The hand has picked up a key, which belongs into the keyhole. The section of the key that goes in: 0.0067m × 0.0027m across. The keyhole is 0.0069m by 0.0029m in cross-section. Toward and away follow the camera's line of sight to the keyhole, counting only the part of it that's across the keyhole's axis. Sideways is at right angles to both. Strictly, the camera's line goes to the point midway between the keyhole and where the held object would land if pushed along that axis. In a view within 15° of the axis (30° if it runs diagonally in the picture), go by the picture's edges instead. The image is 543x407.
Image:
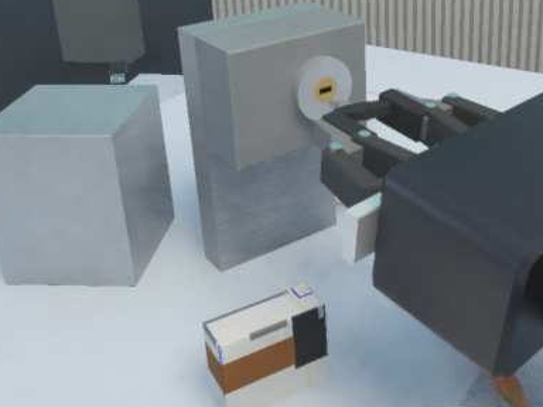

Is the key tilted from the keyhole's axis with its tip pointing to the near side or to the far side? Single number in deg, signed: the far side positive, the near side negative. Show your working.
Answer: If it were straight, the key would be seen about 40° from end-on
It's seen about 22° from end-on
Its rear end leans 40 - 22 = 18° to the near side, so its tip points to the far side
Answer: +18

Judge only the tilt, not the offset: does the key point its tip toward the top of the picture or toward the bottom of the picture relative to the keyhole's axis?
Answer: down

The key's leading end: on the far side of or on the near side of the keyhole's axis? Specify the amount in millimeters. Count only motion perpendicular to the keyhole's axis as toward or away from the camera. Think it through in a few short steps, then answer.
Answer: Tip at (331, 102), keyhole at (325, 90)
Gap along the axis ≈ 8.7 mm
Pushed straight in, it lands at (320, 97)
Its miss has a component of 0.8 px to the near side
Scale that way ≈ 1.64 px/mm
Offset = 0.8 / 1.64 = 0.5 mm
Answer: 0.5 mm to the near side

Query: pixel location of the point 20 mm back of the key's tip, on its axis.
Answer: (347, 107)

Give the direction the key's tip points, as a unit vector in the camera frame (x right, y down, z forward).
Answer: [-0.39, -0.09, 0.92]

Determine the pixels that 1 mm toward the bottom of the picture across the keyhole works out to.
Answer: 2.1
